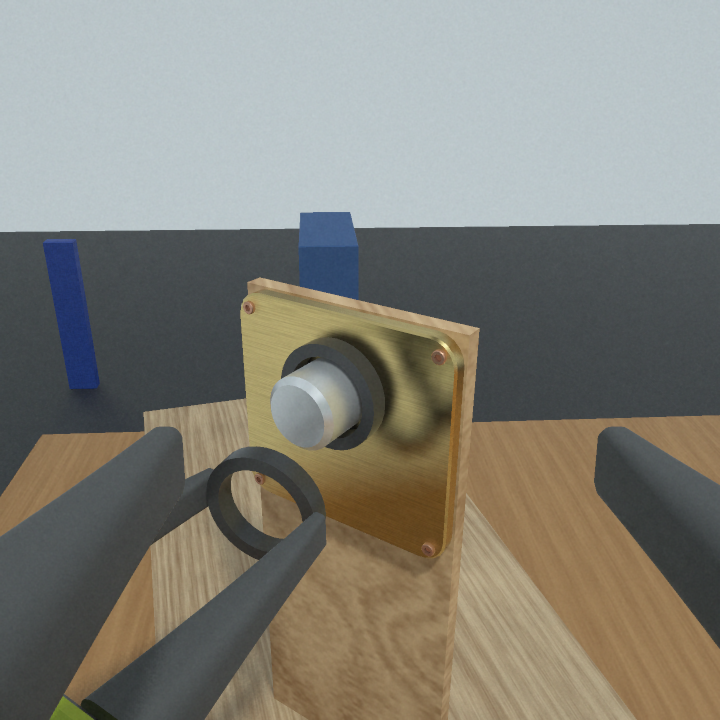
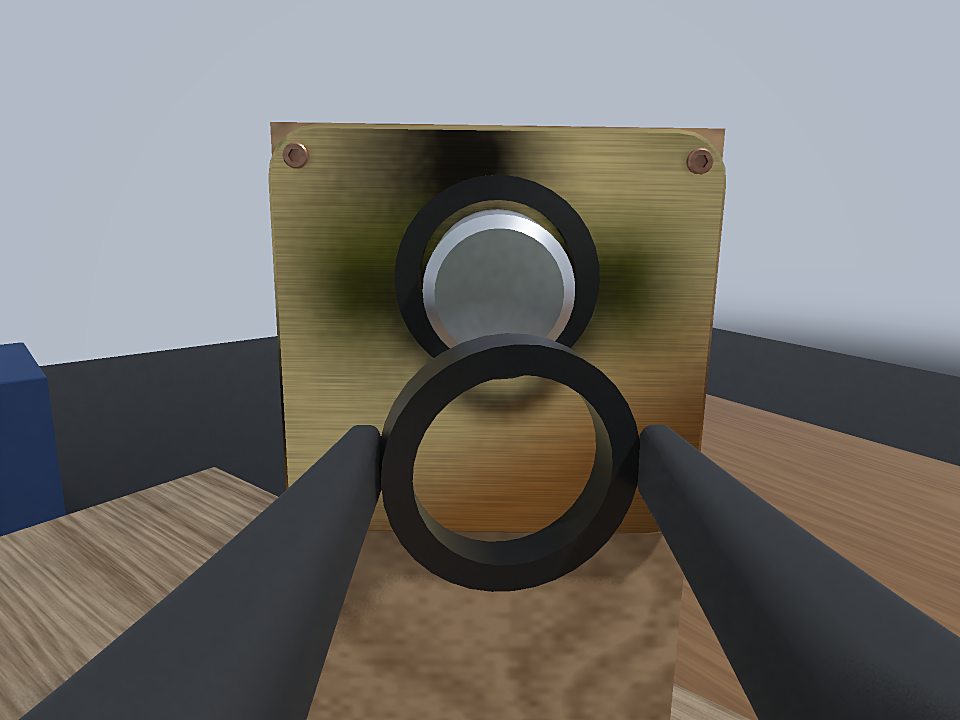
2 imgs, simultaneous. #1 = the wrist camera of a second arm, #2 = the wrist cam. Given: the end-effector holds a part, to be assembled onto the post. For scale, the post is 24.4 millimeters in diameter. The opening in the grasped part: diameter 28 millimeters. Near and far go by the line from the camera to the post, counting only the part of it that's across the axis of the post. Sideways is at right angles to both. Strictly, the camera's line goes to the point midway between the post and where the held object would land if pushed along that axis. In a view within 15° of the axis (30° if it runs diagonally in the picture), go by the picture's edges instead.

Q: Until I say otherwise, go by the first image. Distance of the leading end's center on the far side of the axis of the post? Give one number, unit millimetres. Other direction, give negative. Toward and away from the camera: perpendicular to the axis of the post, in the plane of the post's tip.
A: 14.2
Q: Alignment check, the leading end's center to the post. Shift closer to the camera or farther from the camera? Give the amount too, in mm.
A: 14.2 mm closer
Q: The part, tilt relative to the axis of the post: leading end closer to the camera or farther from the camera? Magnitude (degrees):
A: 7° farther
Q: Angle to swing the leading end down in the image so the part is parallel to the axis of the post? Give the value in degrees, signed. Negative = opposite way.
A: 8
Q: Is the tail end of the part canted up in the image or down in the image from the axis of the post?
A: Down
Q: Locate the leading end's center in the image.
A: [271, 499]
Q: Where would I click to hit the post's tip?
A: [296, 416]
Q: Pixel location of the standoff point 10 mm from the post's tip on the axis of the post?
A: [275, 430]
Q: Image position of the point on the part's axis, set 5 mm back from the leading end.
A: [262, 509]
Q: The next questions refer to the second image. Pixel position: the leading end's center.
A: [504, 454]
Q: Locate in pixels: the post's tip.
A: [499, 293]
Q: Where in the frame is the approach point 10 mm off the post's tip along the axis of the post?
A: [501, 305]
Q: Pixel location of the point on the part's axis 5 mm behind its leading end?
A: [512, 468]
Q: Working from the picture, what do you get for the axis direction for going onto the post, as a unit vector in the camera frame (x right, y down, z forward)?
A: [0.00, -0.25, 0.97]
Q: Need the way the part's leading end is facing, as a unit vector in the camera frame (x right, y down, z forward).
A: [-0.19, -0.26, 0.95]
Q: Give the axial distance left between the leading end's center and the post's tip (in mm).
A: 14.3
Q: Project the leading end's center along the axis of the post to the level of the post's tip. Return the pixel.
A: [501, 421]
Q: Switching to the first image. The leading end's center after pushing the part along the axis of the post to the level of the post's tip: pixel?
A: [301, 476]
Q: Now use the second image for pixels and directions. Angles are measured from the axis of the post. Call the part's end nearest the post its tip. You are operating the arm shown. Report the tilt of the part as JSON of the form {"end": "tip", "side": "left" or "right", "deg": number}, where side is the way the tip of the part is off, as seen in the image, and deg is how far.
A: {"end": "tip", "side": "left", "deg": 11}
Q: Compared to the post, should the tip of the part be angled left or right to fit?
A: Right.
